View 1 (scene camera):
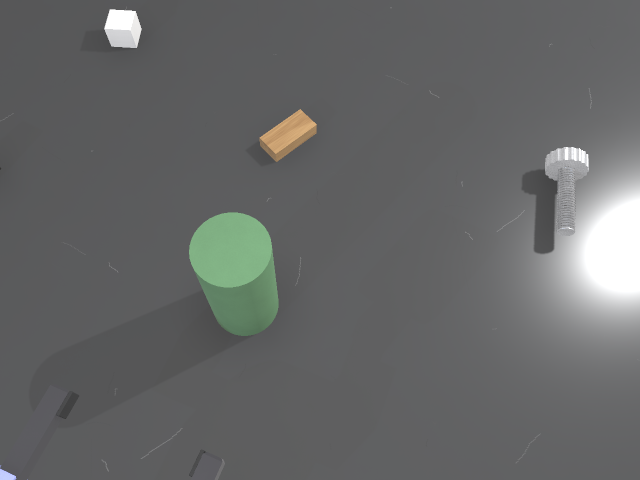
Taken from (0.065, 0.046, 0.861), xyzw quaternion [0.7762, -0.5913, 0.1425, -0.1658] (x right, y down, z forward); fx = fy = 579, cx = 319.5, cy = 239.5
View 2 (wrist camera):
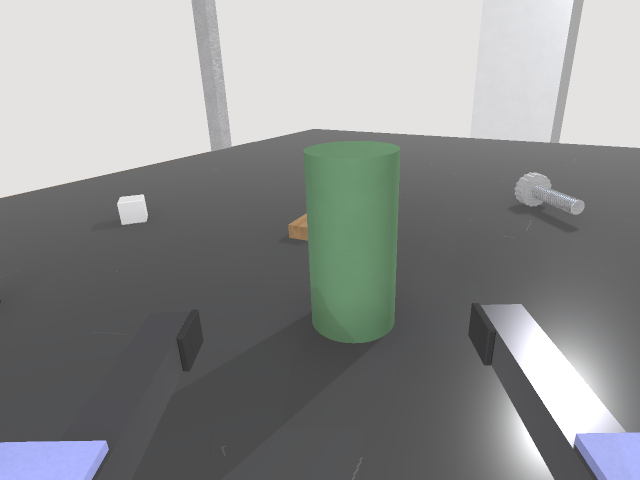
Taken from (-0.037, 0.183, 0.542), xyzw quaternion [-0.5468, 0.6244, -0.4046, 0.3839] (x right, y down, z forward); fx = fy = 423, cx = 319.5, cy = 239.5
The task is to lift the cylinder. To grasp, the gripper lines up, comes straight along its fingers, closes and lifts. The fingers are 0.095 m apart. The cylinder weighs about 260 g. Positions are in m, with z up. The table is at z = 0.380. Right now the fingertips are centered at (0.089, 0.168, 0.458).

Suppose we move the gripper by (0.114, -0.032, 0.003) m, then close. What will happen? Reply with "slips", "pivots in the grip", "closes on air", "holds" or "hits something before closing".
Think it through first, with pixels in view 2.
Open fingertips: (281, 212) and (438, 207)
Their height above the table: 0.081 m
Way in: clear.
The fingers overlap it by 0.022 m from their tips.
Width at the pads: 0.054 m
Once gripped, the pads press on it about 15° from head-on.
Weight: about 260 g
Center of mass: (352, 240)
The pads can hold that.
Answer: holds
